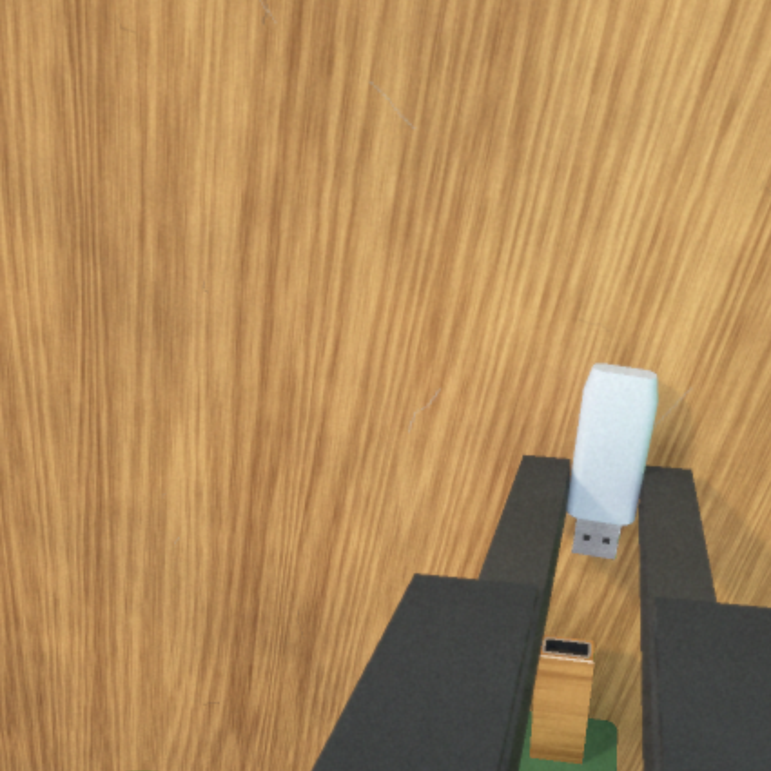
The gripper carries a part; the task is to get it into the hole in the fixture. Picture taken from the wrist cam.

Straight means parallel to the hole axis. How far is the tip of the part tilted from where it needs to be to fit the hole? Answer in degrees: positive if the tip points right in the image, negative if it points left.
-3°
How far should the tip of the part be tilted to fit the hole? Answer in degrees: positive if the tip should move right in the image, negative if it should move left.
+3°
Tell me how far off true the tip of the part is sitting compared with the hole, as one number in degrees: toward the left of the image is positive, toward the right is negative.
3°
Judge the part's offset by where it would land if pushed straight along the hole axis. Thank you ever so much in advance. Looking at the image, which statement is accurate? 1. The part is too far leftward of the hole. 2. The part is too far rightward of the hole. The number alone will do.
2
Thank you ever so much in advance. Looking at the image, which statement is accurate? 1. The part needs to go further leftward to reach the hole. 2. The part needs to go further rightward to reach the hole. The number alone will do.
1
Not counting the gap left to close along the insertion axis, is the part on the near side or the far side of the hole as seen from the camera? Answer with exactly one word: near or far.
far
